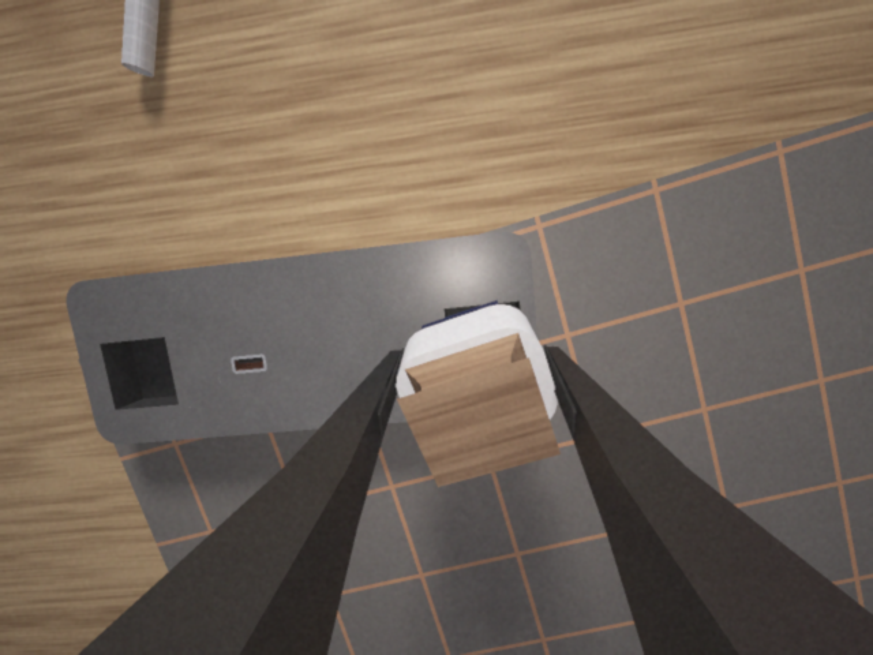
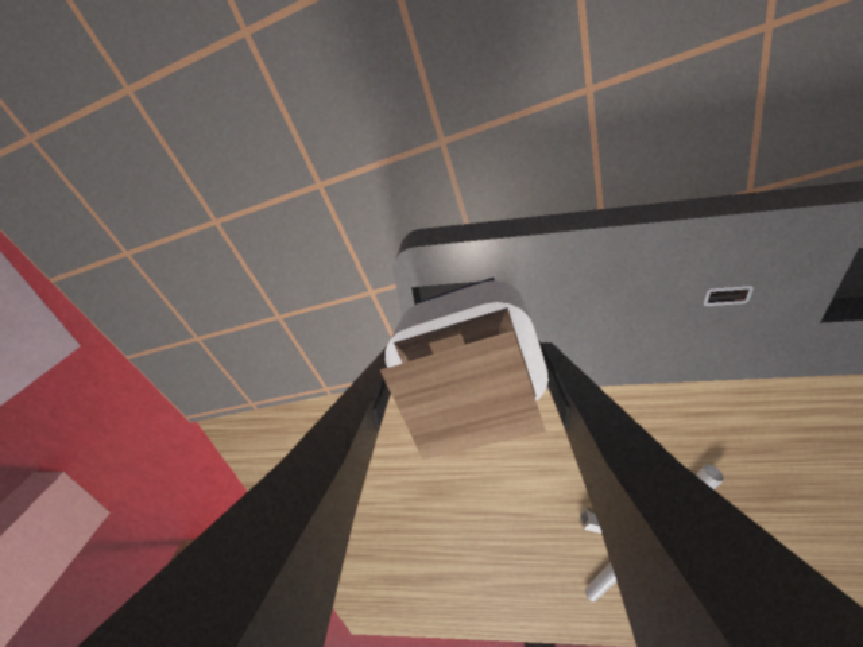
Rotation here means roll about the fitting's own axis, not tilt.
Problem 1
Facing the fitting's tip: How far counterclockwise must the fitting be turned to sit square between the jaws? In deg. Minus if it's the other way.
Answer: 17.3
